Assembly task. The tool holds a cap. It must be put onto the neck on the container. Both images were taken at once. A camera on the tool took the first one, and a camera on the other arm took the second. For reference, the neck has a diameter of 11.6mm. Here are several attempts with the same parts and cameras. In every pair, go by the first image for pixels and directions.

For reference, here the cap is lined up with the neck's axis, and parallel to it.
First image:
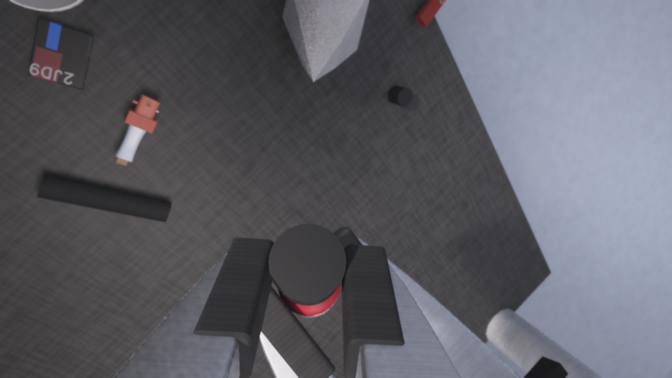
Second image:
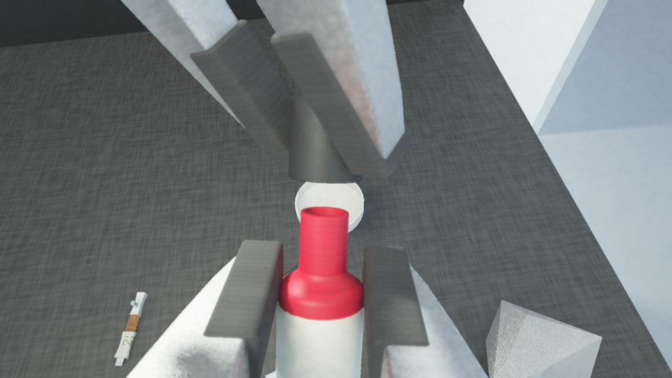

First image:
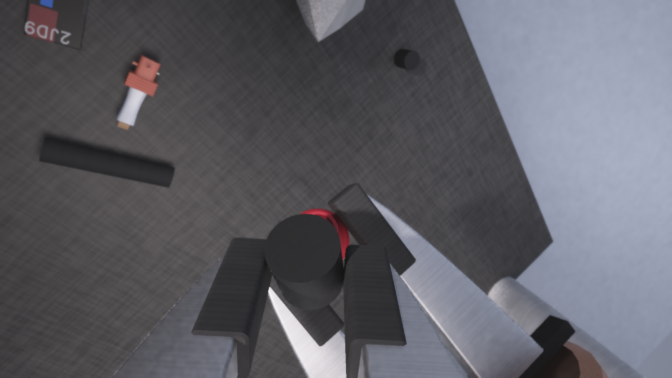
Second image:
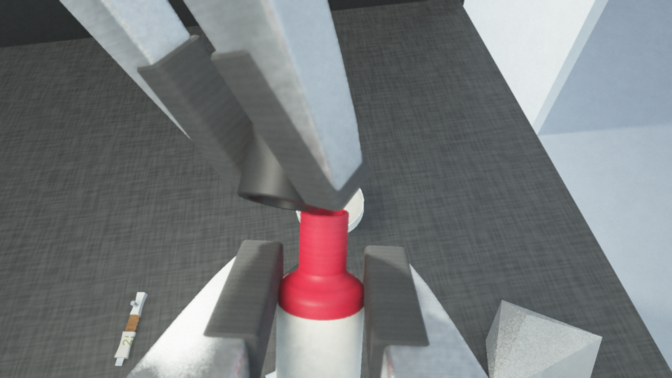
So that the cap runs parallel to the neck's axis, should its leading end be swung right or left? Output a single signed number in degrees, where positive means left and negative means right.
+7
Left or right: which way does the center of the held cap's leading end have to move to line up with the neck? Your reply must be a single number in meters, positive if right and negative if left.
+0.0016
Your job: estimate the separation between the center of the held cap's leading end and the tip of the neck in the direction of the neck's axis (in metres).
0.0033

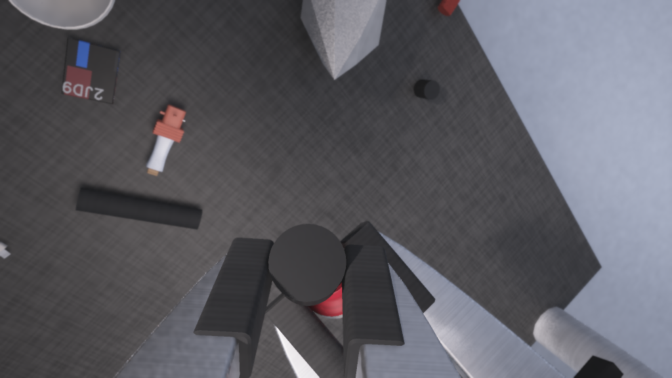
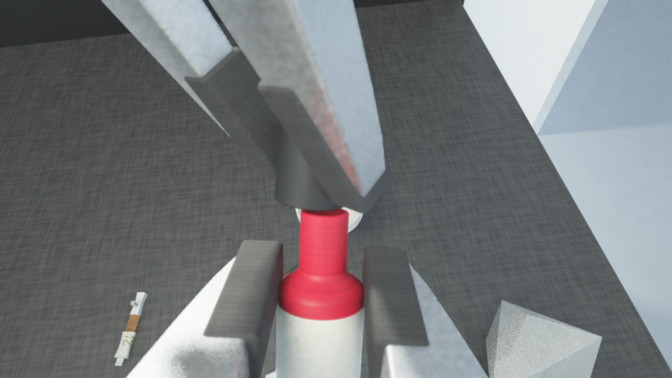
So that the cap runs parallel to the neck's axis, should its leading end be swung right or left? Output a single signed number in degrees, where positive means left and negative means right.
-6
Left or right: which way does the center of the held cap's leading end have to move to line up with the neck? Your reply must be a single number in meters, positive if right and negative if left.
+0.0049
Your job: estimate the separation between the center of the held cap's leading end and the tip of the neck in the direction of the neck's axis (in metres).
0.0018
